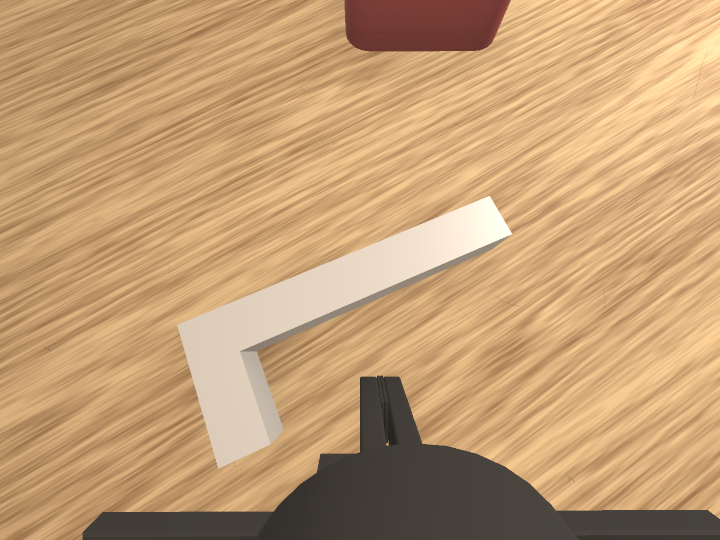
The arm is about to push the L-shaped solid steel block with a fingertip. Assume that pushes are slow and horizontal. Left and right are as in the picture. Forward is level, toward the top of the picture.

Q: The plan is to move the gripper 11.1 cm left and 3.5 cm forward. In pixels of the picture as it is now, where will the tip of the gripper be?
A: [161, 319]

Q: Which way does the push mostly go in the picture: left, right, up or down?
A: left

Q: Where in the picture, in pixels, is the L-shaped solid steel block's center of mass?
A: [330, 305]

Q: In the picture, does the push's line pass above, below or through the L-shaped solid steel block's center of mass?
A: Below it

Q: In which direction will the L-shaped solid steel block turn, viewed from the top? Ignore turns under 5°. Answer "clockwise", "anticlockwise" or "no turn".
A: clockwise

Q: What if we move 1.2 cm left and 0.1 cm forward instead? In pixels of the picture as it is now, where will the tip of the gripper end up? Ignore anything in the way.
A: [354, 391]
